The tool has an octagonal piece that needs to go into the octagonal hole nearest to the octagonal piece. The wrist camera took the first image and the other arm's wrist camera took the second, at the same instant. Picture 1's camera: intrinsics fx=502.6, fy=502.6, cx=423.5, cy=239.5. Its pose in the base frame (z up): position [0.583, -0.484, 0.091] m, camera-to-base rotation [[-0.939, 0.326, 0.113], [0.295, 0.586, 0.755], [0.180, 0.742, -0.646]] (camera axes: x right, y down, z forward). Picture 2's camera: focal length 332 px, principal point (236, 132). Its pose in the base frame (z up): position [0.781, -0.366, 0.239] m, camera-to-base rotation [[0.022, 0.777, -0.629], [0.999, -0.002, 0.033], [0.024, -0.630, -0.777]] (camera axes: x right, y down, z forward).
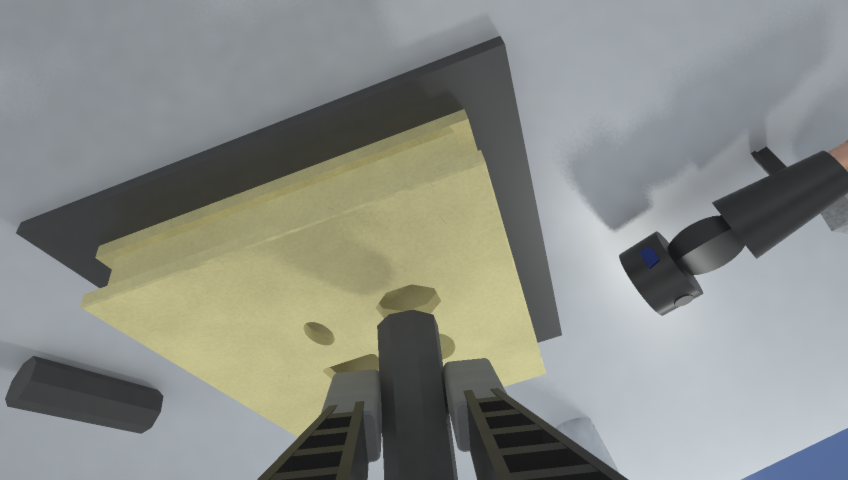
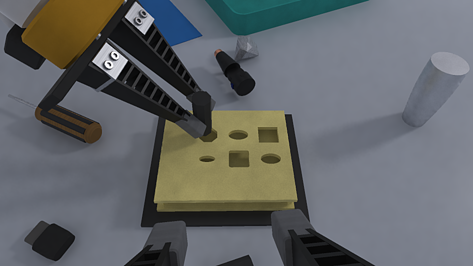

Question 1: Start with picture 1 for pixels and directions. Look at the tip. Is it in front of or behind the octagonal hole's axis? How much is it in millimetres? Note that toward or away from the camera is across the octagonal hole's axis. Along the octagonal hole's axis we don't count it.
in front, 3.3 mm
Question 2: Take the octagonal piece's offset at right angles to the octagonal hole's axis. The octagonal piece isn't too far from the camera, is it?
No, it isn't.
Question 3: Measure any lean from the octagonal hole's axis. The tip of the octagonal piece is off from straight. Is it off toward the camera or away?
toward
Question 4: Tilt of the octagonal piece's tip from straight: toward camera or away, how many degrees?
Toward, 2°
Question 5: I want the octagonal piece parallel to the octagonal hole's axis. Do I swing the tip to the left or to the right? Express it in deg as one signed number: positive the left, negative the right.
5
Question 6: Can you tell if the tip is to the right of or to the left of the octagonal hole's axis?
left
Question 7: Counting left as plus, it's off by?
1.2 mm
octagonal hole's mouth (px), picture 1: (408, 304)
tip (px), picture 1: (407, 325)
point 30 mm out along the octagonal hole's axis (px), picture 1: (431, 420)
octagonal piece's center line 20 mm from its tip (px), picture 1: (415, 409)
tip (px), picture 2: (203, 129)
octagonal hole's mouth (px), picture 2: (208, 134)
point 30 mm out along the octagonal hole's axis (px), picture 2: (206, 110)
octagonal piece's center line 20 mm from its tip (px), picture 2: (202, 114)
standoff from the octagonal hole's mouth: 7.9 mm
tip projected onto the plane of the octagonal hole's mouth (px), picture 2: (203, 135)
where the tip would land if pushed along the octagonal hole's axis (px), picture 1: (402, 298)
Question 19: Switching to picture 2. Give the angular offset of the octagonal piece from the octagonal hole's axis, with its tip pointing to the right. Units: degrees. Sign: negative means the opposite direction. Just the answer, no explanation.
-1
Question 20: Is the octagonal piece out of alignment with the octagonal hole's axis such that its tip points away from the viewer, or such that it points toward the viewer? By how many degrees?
away, 5°
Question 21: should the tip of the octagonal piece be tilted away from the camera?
no
